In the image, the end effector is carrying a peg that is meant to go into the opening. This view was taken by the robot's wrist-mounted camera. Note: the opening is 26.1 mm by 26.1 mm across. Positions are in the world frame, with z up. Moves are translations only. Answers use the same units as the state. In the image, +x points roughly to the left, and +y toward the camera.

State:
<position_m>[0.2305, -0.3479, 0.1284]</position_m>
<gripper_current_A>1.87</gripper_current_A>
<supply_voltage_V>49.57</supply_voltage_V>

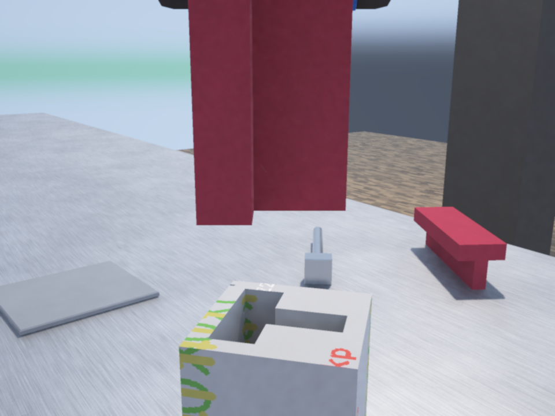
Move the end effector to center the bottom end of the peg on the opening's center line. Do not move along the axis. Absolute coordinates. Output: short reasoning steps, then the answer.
Now at [0.2305, -0.3479, 0.1284]
Move by [-0.0034, -0.0117, 0.0000]
x: 0.2305 - 0.0034 = 0.2271
y: -0.3479 - 0.0117 = -0.3596
z: 0.1284 + 0.0000 = 0.1284
Answer: [0.2271, -0.3596, 0.1284]
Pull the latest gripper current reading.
1.87 A
